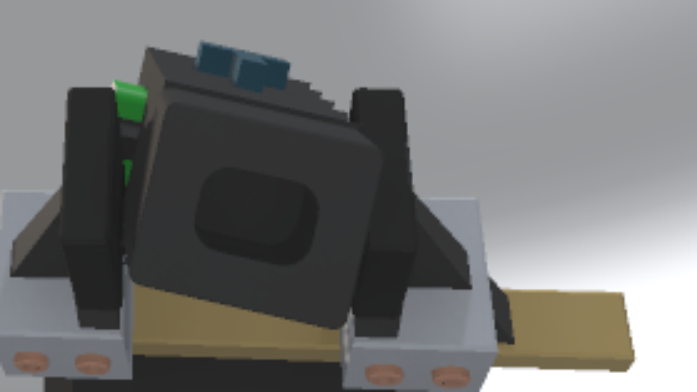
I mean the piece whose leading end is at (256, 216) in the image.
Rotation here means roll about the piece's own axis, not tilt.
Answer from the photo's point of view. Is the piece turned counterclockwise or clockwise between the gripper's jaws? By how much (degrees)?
clockwise, 14°
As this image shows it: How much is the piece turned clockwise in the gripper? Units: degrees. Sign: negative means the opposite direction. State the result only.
+14
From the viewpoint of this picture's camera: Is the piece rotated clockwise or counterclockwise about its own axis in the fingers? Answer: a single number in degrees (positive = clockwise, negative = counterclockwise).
+14
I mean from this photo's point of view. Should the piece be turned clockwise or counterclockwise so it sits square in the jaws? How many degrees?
counterclockwise, 14°
